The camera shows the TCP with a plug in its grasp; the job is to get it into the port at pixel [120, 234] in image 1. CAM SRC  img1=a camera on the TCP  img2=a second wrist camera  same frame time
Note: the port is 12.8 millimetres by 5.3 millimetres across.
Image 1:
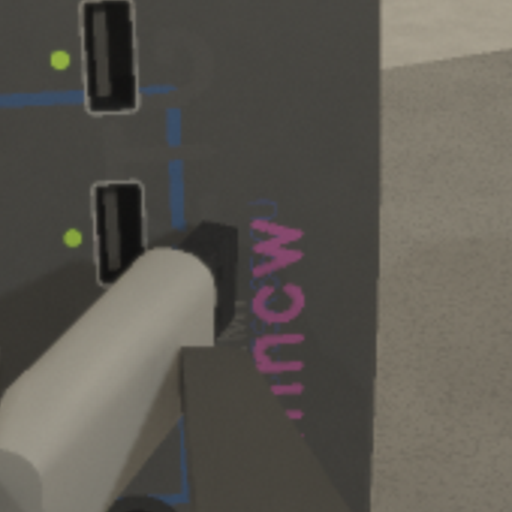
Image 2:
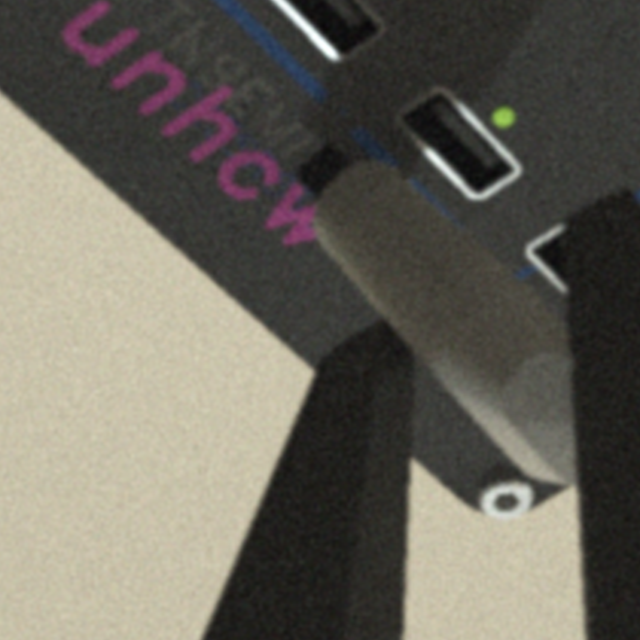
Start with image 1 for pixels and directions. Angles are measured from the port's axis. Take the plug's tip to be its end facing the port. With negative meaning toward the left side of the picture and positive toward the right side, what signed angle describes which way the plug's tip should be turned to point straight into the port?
-27°

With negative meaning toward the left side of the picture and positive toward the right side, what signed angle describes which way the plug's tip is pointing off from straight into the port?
+27°

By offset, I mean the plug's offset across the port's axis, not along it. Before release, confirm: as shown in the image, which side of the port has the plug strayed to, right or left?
Right

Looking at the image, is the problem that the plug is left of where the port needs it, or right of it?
It's right of it.

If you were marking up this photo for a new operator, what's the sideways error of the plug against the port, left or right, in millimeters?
Right, 10.8 mm

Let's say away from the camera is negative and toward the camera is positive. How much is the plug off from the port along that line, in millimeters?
-4.4 mm

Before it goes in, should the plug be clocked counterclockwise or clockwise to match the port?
counterclockwise

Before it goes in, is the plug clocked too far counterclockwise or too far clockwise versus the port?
clockwise
